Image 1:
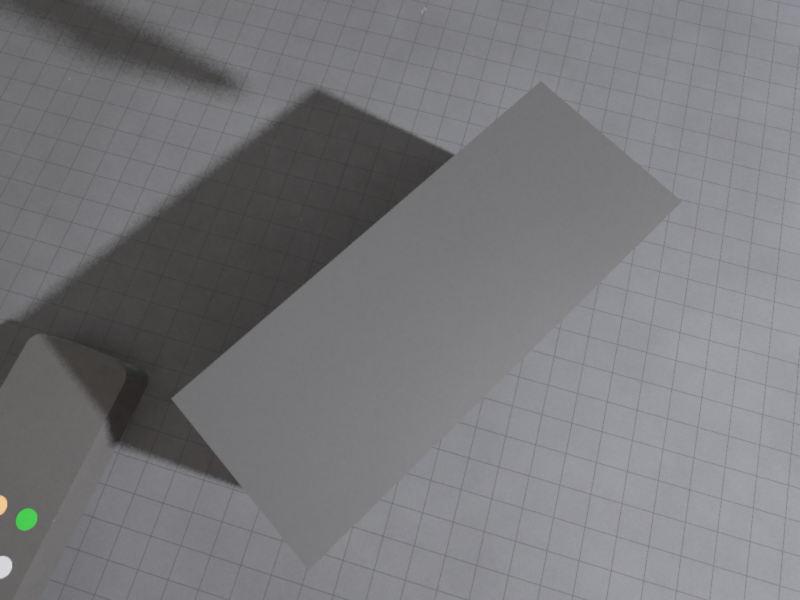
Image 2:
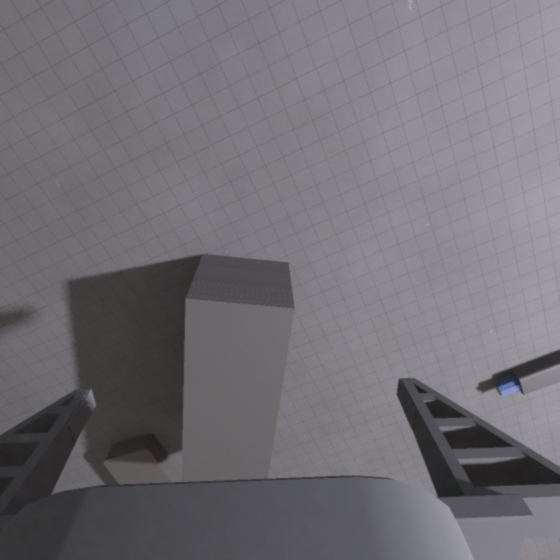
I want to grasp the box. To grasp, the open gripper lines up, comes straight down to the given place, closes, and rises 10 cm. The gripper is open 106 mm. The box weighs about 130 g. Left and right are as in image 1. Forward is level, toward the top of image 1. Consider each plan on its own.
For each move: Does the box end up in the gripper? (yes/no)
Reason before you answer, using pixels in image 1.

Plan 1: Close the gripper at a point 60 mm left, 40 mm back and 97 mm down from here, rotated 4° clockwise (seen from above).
Open fingertips: (329, 183) and (568, 390)
Their height above the table: 41 mm
Way in: clear.
The fingers overlap it by 22 mm from their tips.
Width at the pads: 58 mm
Once gripped, the pads press on it head-on.
Weight: about 130 g
Center of mass: (432, 318), 10 mm horizontally from the middle of where it's gripped
The pads can hold that.
Answer: yes

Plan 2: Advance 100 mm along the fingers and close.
Open fingertips: (487, 97) and (737, 265)
Their height above the table: 38 mm
Way in: clear.
The fingers overlap it by 25 mm from their tips.
They only catch its edge, so the first finger pushes it aside.
Answer: no

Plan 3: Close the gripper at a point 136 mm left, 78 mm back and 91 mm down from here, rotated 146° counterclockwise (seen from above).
Open fingertips: (163, 238) and (231, 581)
Their height above the table: 48 mm
Way in: clear.
The fingers overlap it by 15 mm from their tips.
They only catch its edge, so the first finger pushes it aside.
Answer: no

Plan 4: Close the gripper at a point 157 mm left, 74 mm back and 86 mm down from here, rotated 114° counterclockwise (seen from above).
Open fingertips: (40, 574) and (182, 221)
Their height above the table: 52 mm
Way in: clear.
Between the pads: nothing. They close 18 mm to the side of it.
Answer: no

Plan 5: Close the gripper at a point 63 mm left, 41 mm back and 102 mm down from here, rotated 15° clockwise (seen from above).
Open fingertips: (344, 174) and (531, 416)
Their height above the table: 37 mm
Way in: clear.
The fingers overlap it by 26 mm from their tips.
Width at the pads: 58 mm
Once gripped, the pads press on it about 5° from head-on.
Weight: about 130 g
Center of mass: (432, 318), 5 mm horizontally from the middle of where it's gripped
The pads can hold that.
Answer: yes

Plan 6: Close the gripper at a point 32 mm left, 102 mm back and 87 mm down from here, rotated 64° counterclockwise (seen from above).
Open fingertips: (377, 570) and (706, 402)
Their height above the table: 51 mm
Way in: clear.
Between the pads: nothing. They close 11 mm to the side of it.
Answer: no

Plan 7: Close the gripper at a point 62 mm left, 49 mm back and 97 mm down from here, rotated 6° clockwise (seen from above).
Open fingertips: (328, 204) and (559, 427)
Their height above the table: 41 mm
Way in: clear.
The fingers overlap it by 22 mm from their tips.
Width at the pads: 57 mm
Once gripped, the pads press on it head-on.
Weight: about 130 g
Center of mass: (432, 318), 1 mm horizontally from the middle of where it's gripped
The pads can hold that.
Answer: yes

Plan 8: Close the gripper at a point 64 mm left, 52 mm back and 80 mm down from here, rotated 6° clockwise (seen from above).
Open fingertips: (312, 187) and (572, 437)
Their height above the table: 58 mm
Way in: clear.
The fingers overlap it by 5 mm from their tips.
Width at the pads: 57 mm
Once gripped, the pads press on it head-on.
Weight: about 130 g
Center of mass: (432, 318), 2 mm horizontally from the middle of where it's gripped
The pads can hold that.
Answer: yes
